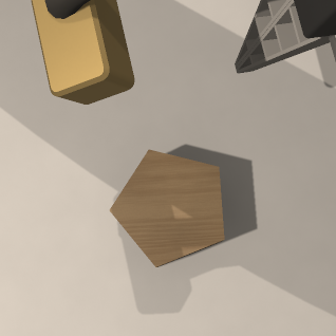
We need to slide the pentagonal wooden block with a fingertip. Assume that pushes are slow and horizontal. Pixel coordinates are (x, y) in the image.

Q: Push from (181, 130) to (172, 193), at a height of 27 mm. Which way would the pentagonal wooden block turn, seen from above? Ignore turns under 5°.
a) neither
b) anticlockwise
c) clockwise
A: a
